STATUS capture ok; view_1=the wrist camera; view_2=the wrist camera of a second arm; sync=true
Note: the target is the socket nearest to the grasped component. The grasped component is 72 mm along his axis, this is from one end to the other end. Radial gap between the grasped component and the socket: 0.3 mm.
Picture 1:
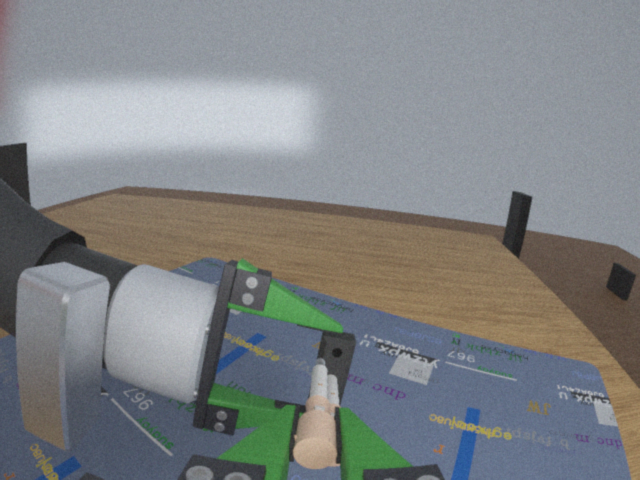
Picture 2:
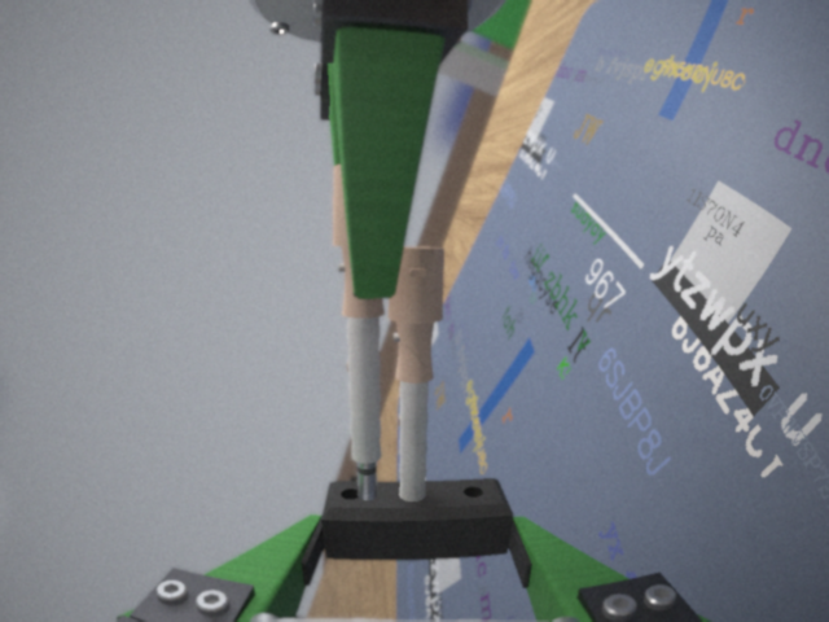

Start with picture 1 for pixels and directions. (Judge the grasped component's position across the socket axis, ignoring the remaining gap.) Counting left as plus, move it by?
-8 mm
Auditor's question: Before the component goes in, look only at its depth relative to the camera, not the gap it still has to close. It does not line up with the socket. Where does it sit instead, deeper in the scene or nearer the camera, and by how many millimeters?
Deeper in the scene, 3 mm
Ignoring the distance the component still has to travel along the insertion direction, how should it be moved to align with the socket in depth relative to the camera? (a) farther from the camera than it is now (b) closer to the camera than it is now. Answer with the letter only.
b
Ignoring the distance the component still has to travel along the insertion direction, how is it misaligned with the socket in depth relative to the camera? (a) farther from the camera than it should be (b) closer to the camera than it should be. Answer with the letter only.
a
